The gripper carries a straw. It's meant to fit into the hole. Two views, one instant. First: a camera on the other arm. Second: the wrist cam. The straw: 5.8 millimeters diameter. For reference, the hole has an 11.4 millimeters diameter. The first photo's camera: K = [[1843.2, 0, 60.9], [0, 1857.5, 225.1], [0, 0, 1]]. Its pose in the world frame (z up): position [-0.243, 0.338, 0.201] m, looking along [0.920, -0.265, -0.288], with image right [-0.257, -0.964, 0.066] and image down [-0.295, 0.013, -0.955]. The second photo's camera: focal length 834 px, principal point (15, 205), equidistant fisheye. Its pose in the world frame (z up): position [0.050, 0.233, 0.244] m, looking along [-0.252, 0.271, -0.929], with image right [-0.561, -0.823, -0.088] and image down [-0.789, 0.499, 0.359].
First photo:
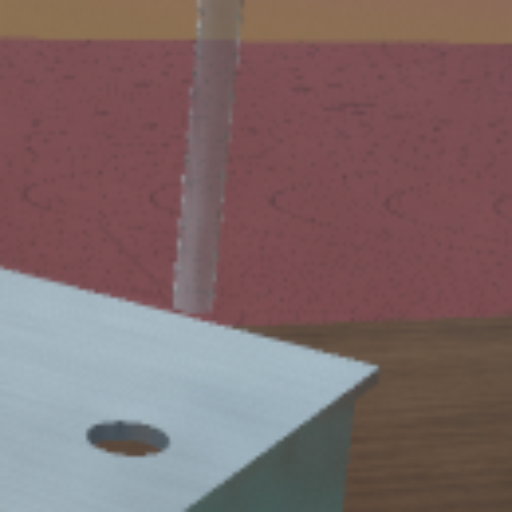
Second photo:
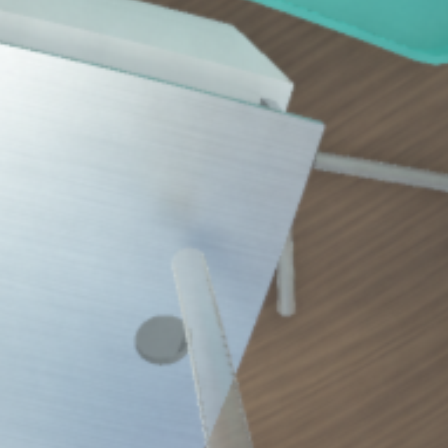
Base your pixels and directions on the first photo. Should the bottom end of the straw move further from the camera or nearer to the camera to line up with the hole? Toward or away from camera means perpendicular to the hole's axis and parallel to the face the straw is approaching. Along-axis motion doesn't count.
Nearer
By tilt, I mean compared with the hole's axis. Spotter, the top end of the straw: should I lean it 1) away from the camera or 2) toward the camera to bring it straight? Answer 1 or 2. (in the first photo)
1
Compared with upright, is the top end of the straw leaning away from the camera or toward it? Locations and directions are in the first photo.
toward
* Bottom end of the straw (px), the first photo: (192, 304)
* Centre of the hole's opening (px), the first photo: (128, 438)
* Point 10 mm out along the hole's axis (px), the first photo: (133, 368)
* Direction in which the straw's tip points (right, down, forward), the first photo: [-0.06, 0.91, 0.40]
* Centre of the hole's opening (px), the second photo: (163, 340)
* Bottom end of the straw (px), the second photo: (188, 262)
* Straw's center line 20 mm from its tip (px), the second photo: (204, 332)
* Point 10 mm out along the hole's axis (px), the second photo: (167, 367)
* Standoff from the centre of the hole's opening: 12 mm
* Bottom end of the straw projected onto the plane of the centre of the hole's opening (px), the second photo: (181, 234)
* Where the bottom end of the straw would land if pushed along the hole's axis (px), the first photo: (185, 384)
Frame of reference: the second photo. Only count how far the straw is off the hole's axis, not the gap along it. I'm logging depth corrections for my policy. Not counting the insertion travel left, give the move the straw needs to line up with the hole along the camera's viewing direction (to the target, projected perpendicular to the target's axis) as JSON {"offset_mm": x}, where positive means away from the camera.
{"offset_mm": 21}
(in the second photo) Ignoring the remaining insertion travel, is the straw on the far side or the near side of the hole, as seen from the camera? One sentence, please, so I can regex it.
It is on the near side.
